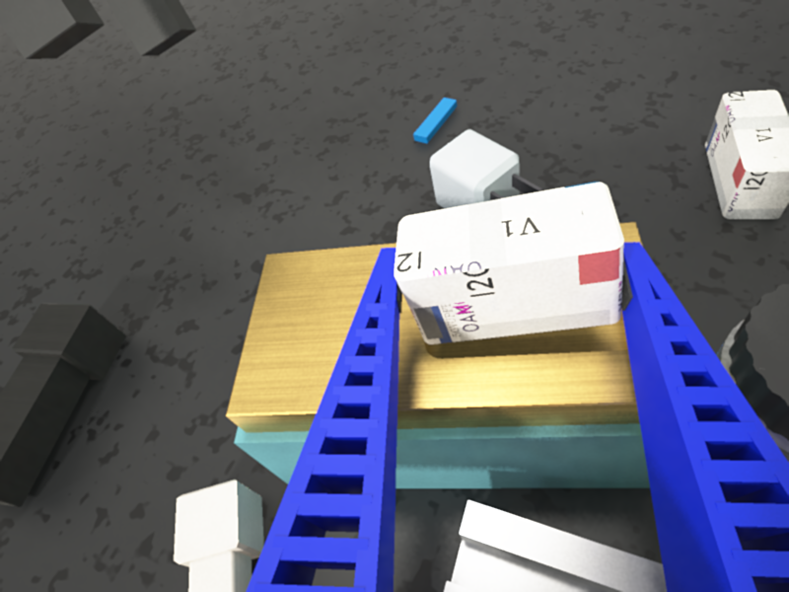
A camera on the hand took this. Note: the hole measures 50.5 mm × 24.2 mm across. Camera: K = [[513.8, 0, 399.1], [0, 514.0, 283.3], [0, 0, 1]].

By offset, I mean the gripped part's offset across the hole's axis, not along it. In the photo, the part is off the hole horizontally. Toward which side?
The left side
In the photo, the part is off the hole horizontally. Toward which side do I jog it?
The right side
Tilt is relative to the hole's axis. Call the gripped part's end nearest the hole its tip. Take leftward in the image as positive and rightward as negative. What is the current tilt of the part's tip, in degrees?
-7°
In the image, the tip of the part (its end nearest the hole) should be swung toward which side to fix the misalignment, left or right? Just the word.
left
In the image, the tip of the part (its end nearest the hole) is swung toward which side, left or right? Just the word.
right
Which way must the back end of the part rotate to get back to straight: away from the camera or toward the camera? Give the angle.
Toward the camera, 4°
